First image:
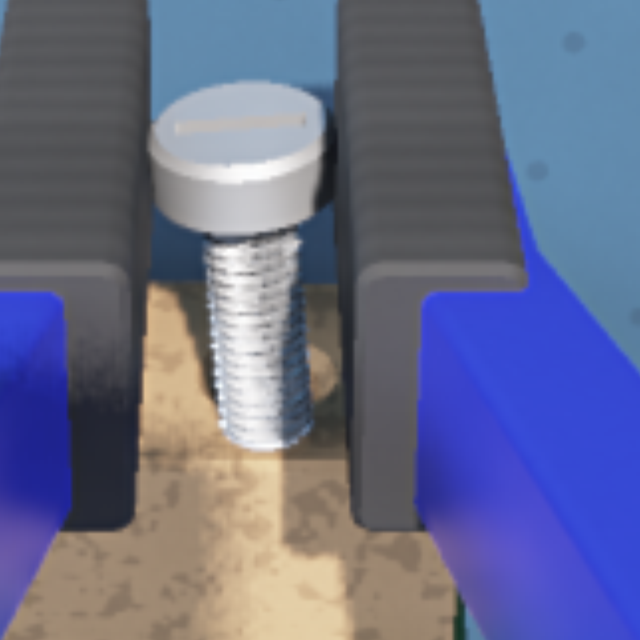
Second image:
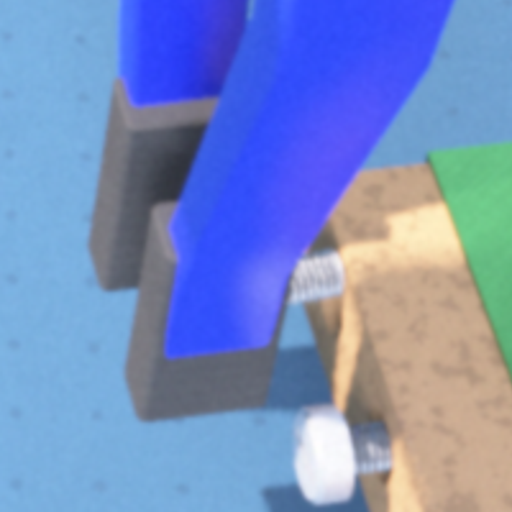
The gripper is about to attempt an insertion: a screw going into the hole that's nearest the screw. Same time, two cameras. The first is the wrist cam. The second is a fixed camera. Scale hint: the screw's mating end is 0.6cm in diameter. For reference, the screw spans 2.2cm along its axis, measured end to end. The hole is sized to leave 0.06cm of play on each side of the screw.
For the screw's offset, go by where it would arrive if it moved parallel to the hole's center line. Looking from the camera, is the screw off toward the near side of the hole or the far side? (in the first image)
Near side

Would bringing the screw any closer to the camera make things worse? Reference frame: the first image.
Yes

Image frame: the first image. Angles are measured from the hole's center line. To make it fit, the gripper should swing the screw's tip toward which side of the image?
Left
